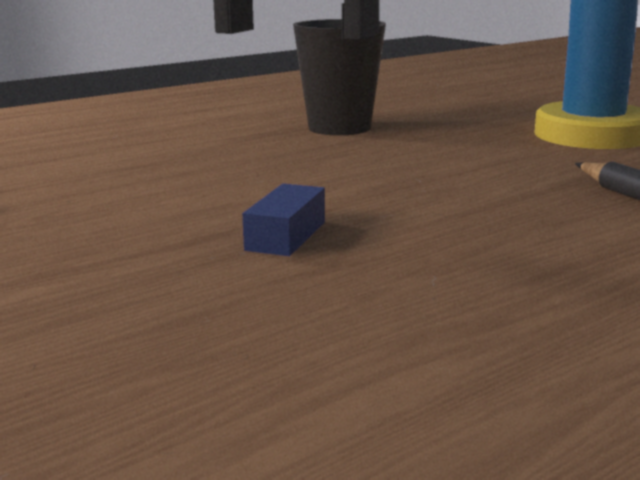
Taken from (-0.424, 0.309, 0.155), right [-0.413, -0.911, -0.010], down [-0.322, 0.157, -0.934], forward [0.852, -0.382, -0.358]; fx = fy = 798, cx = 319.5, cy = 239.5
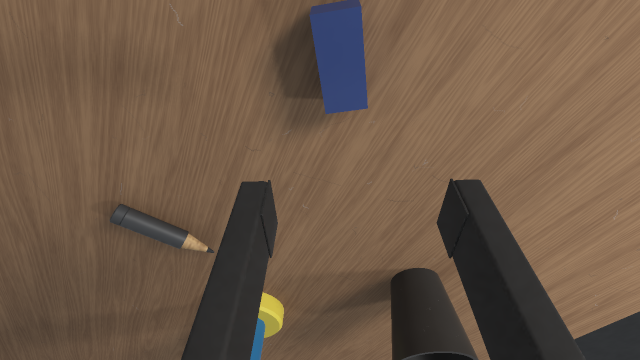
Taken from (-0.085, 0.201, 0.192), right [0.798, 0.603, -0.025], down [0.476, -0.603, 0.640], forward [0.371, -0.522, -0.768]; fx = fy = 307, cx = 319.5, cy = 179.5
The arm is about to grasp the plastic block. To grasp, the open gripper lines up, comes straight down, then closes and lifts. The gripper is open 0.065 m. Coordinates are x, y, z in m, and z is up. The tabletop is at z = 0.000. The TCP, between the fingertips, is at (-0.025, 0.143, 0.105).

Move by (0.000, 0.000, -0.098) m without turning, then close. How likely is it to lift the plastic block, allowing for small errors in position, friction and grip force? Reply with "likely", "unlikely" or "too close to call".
likely

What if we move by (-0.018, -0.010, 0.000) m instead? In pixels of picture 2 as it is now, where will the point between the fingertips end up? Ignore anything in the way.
(304, 196)

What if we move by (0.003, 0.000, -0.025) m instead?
(359, 166)

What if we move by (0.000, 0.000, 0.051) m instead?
(371, 339)

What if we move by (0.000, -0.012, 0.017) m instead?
(339, 254)
